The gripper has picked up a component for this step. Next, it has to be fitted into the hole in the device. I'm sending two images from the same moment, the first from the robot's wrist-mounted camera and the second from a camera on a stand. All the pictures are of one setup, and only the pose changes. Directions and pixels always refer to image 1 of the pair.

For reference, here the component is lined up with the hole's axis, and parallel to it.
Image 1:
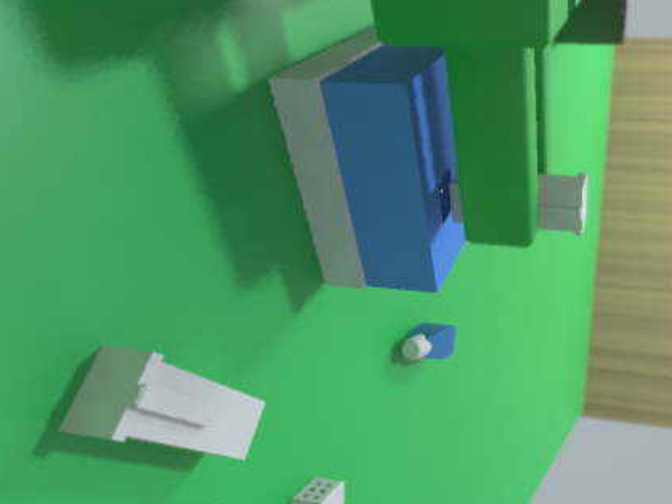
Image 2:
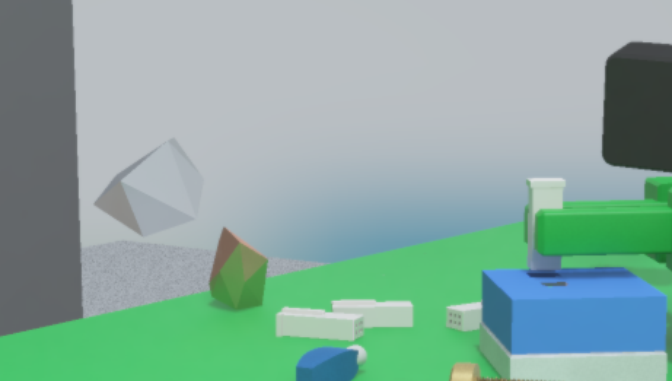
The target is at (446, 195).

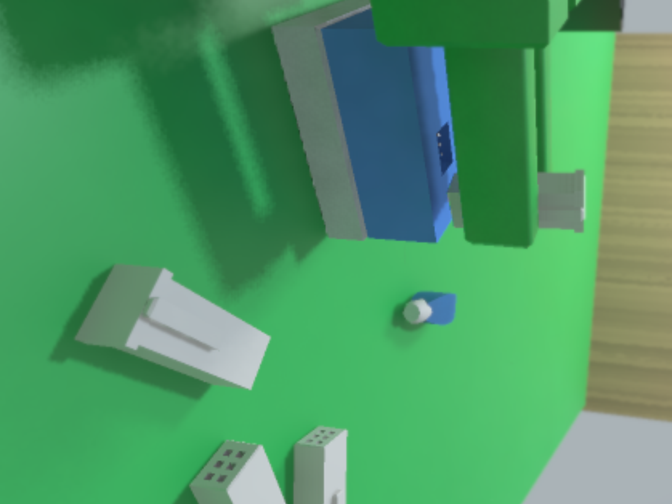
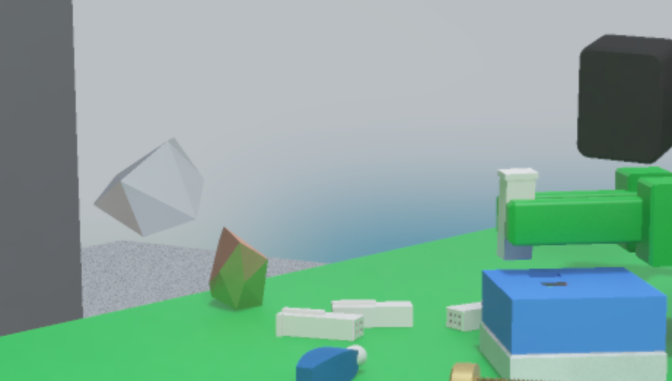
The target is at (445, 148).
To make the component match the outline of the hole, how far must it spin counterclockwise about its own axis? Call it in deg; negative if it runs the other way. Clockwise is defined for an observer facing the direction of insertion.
-9
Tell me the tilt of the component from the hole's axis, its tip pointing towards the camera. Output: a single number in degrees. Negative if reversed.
4

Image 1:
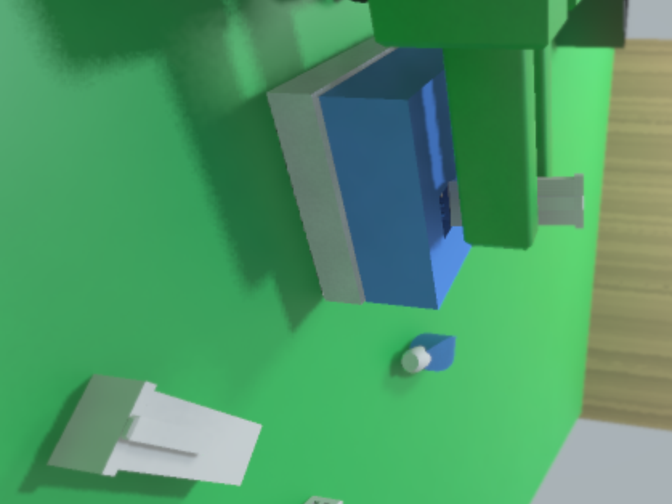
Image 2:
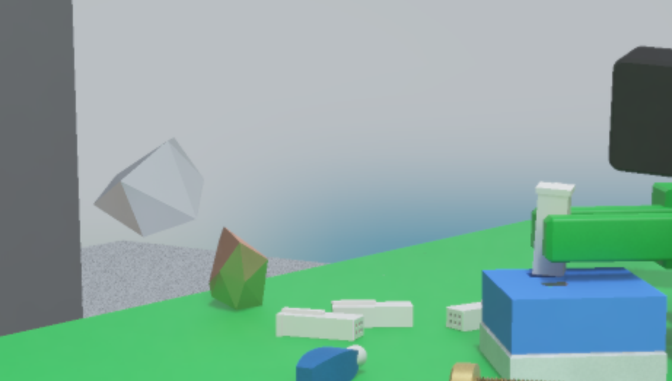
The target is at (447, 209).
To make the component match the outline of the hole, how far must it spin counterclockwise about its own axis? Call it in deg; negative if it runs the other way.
21
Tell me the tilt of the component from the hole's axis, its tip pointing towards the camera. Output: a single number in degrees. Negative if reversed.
5

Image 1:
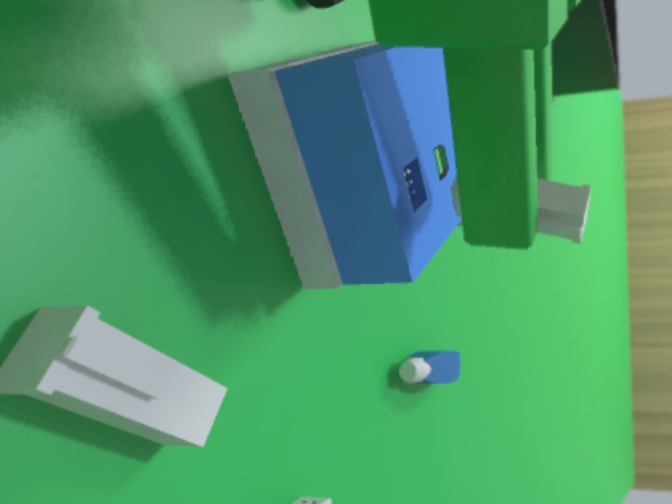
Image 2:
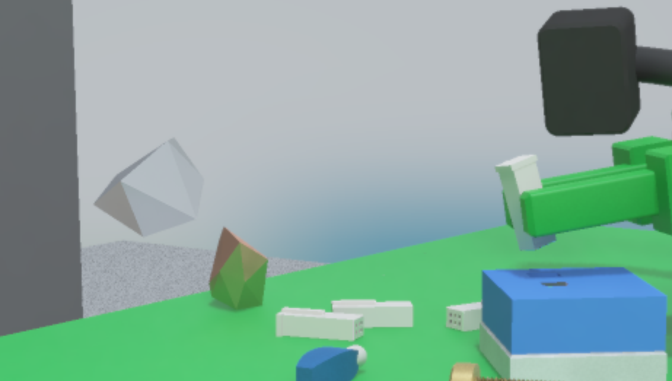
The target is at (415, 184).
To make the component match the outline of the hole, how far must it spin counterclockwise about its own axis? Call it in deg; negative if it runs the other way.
-31
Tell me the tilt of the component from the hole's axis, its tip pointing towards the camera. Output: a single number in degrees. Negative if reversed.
5

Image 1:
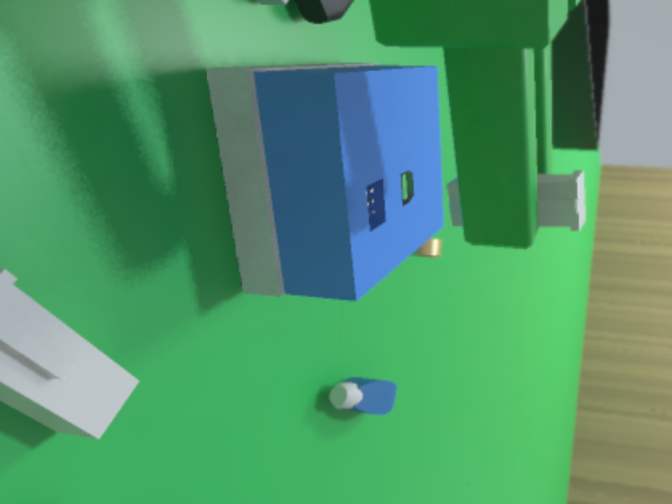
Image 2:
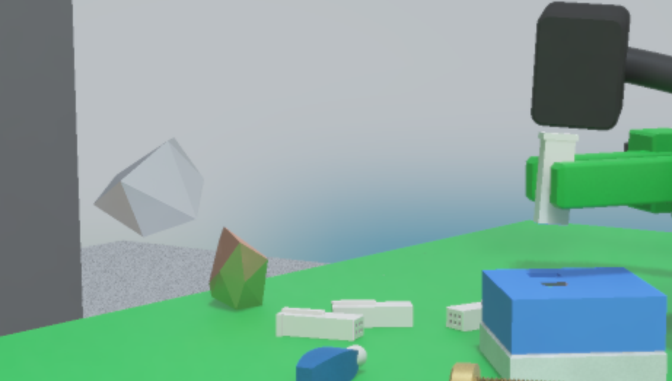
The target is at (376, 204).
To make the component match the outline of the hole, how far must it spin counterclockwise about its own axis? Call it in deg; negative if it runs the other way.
-2
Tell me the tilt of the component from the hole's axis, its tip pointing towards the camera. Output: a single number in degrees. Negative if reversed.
-5

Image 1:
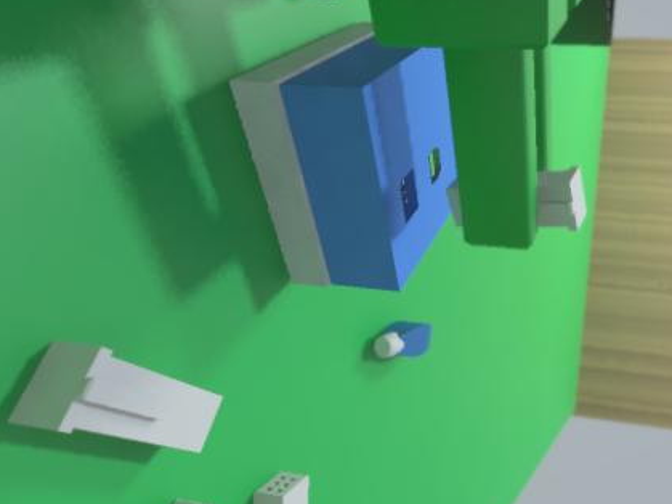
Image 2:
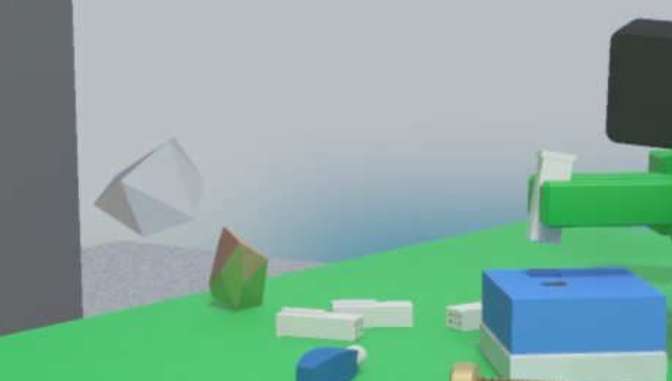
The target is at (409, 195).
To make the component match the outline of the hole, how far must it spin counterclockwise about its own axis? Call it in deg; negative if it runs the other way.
0
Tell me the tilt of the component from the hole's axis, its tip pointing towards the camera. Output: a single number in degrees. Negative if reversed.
-11
